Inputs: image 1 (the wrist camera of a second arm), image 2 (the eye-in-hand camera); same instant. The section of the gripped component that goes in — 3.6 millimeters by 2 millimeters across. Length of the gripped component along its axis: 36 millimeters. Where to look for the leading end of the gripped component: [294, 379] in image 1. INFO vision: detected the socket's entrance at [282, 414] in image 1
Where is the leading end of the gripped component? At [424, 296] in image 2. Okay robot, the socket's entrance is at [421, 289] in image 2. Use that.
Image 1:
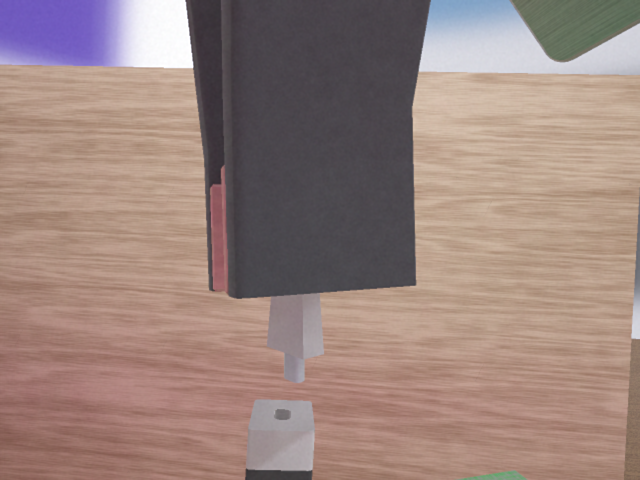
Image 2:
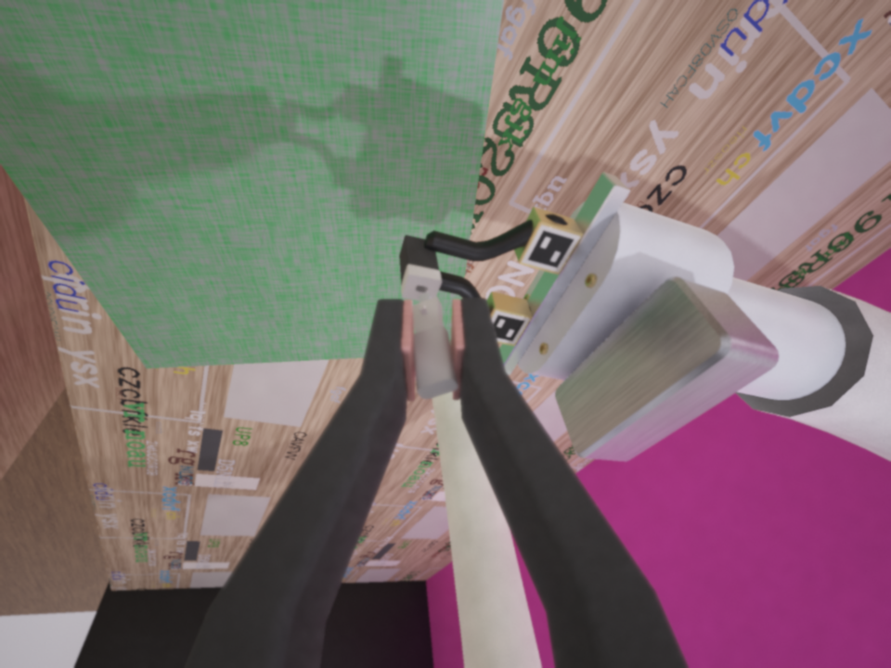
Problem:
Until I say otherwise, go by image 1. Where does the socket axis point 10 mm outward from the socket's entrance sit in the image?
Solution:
[286, 350]
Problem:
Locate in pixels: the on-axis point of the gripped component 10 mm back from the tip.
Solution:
[294, 315]
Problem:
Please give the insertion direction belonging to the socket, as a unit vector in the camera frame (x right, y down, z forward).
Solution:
[-0.06, 1.00, -0.02]
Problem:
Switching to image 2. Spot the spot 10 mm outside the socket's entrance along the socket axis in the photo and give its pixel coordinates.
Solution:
[424, 308]
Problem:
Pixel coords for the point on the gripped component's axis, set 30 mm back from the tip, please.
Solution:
[435, 371]
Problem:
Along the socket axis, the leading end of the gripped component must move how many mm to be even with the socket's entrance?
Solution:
6 mm
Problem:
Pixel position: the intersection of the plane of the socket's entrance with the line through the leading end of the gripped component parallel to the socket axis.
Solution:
[423, 285]
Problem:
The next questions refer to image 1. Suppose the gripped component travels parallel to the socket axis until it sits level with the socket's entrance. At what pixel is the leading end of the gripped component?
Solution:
[292, 414]
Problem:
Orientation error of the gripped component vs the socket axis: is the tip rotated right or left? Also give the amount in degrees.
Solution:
right, 3°
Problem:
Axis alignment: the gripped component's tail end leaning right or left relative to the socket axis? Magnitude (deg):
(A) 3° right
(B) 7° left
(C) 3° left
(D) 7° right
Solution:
C
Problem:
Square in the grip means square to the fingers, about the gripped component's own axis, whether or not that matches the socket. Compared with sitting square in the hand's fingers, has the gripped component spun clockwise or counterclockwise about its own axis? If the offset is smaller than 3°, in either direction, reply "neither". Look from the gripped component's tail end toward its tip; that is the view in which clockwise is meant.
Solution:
counterclockwise
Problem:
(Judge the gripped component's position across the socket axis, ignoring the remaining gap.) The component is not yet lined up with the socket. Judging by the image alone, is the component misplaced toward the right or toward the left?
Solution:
Toward the right
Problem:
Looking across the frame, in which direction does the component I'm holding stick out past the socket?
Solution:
To the right.
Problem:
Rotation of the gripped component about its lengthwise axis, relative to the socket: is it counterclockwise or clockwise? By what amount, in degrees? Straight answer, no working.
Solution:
counterclockwise, 39°
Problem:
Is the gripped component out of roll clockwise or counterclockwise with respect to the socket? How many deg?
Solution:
counterclockwise, 39°
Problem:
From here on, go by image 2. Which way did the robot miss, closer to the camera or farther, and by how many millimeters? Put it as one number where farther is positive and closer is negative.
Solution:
-1 mm
